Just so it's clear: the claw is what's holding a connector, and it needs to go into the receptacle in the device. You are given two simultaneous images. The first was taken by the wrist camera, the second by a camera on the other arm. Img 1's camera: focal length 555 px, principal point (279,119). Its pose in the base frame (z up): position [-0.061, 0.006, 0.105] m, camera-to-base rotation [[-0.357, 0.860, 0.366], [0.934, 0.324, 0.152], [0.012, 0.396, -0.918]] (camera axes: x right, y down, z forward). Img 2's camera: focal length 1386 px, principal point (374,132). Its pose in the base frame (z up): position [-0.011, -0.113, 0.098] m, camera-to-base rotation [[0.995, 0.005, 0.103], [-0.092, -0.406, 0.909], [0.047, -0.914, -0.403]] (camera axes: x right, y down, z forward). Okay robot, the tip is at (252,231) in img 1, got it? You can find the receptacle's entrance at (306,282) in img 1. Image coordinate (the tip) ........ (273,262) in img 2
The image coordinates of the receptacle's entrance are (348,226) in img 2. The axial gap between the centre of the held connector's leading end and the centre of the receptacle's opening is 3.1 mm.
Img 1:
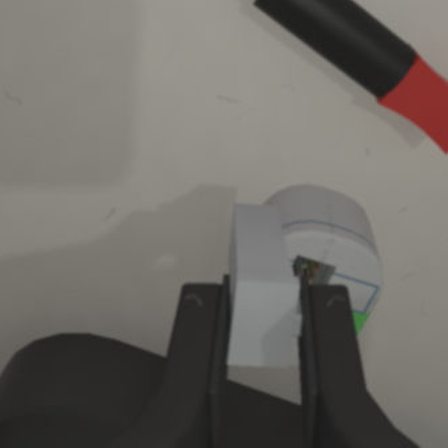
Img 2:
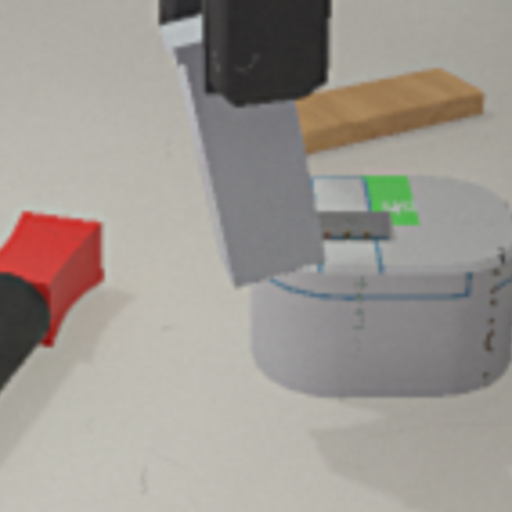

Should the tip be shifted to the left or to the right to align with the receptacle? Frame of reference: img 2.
right
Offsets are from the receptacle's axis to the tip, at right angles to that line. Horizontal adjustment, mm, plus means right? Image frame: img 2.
8.6 mm
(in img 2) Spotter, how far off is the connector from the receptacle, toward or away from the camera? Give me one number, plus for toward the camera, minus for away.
+15.1 mm
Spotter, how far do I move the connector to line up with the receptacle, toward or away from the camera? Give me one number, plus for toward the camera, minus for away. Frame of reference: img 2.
-15.1 mm
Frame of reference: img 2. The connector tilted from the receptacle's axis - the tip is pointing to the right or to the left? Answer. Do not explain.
right
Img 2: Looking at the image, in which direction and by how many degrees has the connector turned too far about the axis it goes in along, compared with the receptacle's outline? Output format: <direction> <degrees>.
counterclockwise 13.2
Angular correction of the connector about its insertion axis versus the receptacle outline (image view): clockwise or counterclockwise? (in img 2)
clockwise
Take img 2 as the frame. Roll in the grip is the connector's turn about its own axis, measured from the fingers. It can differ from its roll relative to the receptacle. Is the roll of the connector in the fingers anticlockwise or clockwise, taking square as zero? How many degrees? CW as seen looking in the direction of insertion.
clockwise, 5.9°
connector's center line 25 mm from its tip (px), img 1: (261,308)
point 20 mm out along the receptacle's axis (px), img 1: (313,365)
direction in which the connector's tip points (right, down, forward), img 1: [-0.10, -0.22, 0.97]
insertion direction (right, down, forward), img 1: [-0.01, -0.40, 0.92]
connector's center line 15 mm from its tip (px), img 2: (247,142)
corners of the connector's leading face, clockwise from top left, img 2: (220,261), (308,235), (326,263), (235,290)
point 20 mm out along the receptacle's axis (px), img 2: (354,76)
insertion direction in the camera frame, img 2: [-0.05, 0.91, 0.40]
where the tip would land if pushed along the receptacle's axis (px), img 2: (272,286)
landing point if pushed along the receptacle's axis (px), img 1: (252,221)
